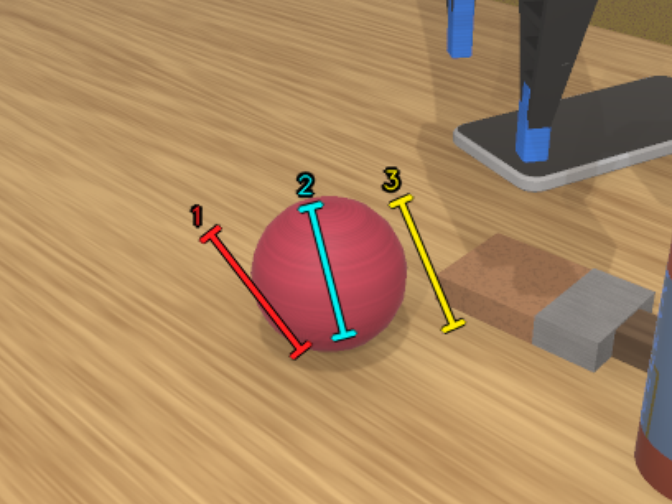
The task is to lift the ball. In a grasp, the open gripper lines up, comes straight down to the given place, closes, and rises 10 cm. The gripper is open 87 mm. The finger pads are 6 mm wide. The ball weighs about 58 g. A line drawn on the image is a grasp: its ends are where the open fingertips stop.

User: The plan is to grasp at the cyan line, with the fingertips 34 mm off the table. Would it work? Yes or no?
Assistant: Yes
